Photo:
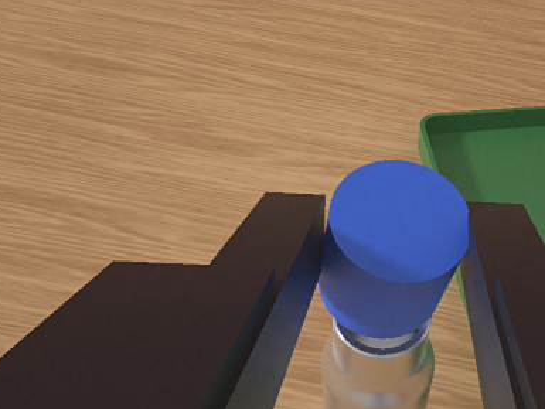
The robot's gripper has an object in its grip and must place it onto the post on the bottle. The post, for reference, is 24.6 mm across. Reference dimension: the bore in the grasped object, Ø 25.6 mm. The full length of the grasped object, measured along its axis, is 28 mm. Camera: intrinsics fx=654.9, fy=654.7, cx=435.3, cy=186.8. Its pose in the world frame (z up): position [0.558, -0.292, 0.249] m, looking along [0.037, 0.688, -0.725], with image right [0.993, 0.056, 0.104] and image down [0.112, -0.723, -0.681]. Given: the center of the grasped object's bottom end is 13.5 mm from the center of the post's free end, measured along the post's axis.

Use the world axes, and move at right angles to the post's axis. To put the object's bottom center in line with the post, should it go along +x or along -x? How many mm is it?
1 mm +x
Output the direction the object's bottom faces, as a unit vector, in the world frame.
[-0.13, 0.12, -0.98]
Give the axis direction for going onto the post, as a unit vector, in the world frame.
[0.00, 0.00, -1.00]
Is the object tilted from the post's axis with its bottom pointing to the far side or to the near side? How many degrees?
7° to the far side
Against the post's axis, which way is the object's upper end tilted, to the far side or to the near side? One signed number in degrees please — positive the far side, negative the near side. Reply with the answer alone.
-7
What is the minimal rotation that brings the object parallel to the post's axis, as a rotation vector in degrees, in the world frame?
[-7, -7, 0]
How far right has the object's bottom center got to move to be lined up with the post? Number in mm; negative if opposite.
+1
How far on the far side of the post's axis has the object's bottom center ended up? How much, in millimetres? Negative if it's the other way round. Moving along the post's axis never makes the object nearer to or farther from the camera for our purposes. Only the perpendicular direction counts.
0
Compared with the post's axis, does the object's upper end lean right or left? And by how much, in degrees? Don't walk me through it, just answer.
7° right
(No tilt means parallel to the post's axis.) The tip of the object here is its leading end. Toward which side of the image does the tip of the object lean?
Left
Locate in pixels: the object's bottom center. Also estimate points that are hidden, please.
x=380, y=280
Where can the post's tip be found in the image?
x=382, y=312
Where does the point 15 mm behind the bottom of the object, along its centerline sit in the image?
x=391, y=248
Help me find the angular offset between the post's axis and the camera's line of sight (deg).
32
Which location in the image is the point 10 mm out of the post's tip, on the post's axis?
x=384, y=289
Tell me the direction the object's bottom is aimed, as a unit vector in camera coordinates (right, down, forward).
[-0.22, 0.57, 0.79]
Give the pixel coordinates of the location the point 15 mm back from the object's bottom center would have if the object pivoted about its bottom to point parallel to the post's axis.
x=383, y=240
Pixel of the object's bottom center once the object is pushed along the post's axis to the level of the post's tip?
x=378, y=311
